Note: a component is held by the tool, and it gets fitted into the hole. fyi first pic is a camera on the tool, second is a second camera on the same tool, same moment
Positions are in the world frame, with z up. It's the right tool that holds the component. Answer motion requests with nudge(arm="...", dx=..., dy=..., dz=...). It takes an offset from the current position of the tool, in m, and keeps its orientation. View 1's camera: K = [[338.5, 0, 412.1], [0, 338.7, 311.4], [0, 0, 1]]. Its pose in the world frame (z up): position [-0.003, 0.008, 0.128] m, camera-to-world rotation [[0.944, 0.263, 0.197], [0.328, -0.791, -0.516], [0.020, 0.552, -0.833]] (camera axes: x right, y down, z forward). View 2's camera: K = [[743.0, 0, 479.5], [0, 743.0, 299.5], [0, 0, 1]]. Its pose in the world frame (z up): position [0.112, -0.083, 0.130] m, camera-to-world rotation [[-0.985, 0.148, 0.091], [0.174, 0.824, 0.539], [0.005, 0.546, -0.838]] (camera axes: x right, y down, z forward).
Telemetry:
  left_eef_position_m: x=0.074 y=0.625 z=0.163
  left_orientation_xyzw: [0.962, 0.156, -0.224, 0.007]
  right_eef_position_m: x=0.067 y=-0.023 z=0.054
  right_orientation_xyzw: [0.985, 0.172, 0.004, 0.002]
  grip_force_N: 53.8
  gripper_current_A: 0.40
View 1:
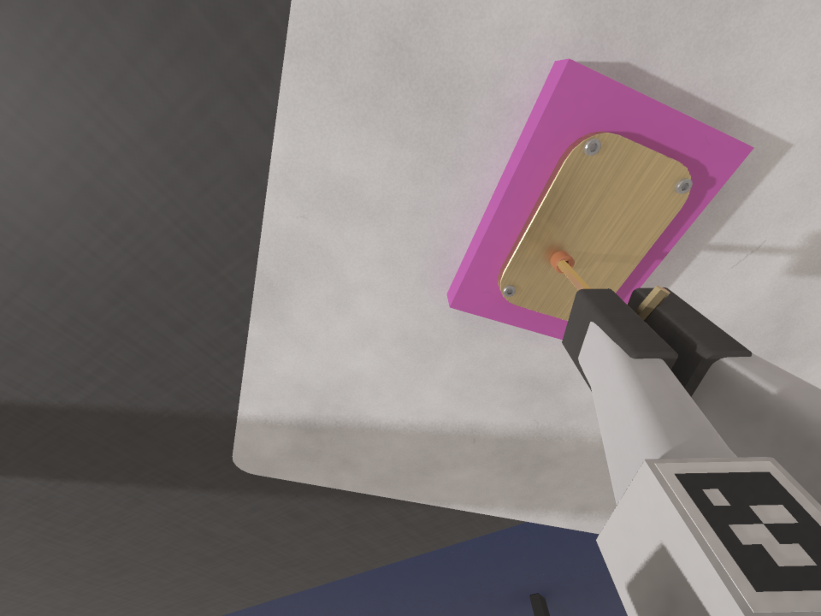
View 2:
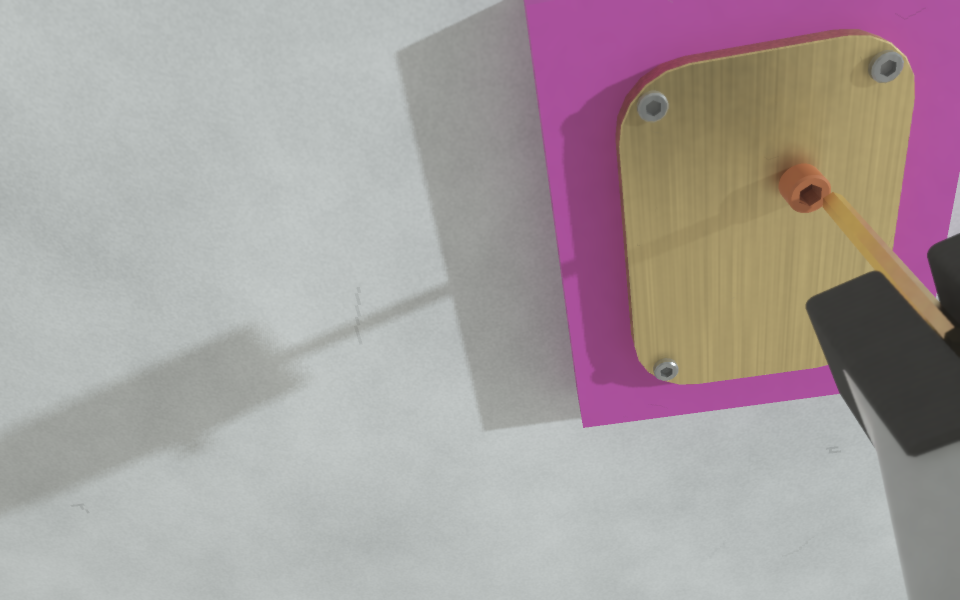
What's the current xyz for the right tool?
x=0.067 y=-0.023 z=0.054
